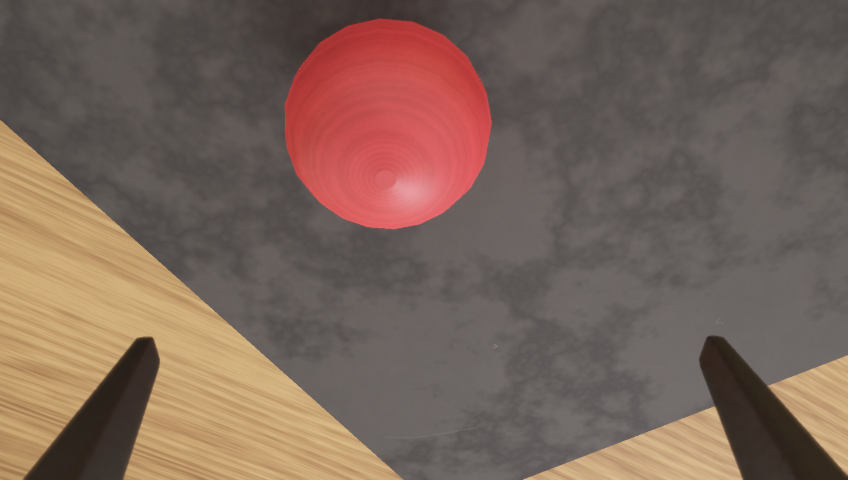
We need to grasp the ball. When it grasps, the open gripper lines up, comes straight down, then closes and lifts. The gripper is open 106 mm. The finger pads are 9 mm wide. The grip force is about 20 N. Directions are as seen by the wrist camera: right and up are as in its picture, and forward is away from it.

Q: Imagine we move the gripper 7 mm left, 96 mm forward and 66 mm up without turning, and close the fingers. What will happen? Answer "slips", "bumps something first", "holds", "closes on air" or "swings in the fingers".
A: holds

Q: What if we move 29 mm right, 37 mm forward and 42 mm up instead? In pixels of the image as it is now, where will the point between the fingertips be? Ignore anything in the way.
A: [546, 155]

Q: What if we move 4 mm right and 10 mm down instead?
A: [453, 398]

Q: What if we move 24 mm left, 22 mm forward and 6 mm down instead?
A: [326, 361]

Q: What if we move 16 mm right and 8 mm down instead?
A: [516, 391]

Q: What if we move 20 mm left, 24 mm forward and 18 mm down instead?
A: [343, 412]

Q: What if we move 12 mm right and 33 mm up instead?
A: [493, 181]

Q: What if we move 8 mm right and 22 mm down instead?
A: [476, 463]

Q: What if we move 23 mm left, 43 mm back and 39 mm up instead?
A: [259, 104]
